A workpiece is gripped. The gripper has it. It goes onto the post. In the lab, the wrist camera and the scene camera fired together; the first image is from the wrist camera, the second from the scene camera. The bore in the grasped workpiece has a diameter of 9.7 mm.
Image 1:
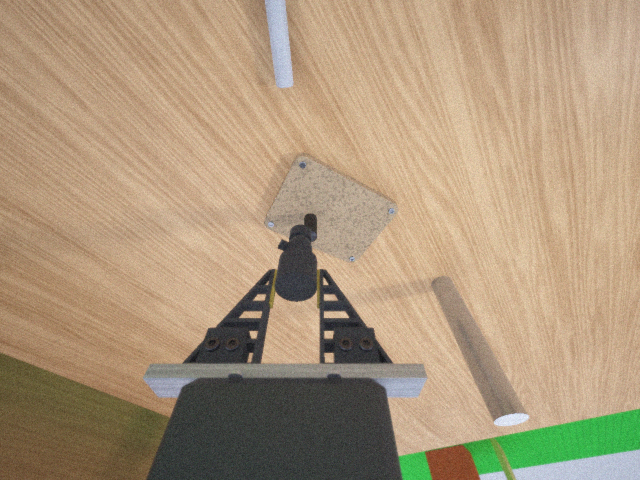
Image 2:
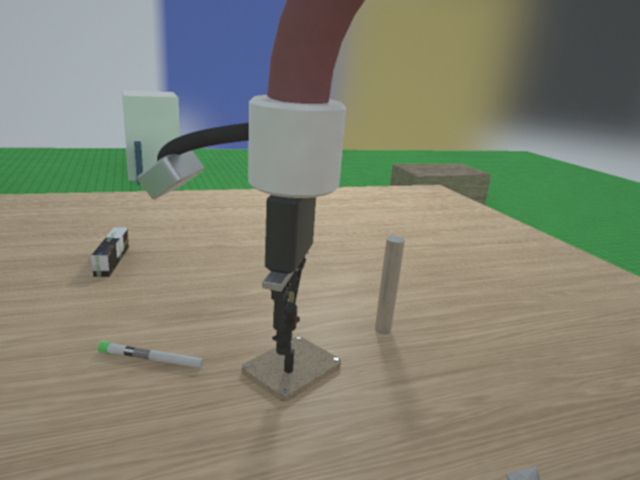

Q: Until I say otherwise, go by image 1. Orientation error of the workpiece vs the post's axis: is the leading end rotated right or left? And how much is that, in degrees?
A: right, 1°

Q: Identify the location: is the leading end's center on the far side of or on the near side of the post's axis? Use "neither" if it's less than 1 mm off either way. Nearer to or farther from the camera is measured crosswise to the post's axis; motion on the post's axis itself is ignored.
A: near side

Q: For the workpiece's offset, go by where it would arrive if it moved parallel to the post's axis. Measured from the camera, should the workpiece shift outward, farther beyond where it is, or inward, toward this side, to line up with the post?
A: Outward
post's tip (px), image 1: (310, 238)
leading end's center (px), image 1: (300, 233)
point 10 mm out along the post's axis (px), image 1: (309, 247)
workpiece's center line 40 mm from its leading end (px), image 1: (296, 278)
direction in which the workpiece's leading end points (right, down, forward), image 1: [0.00, -0.61, 0.79]
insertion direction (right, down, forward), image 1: [-0.02, -0.61, 0.79]
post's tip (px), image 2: (289, 349)
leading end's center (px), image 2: (283, 351)
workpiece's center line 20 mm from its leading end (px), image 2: (284, 332)
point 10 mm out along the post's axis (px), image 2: (290, 339)
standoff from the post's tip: 0.3 mm
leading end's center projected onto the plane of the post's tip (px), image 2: (283, 351)
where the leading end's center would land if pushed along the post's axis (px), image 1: (300, 232)
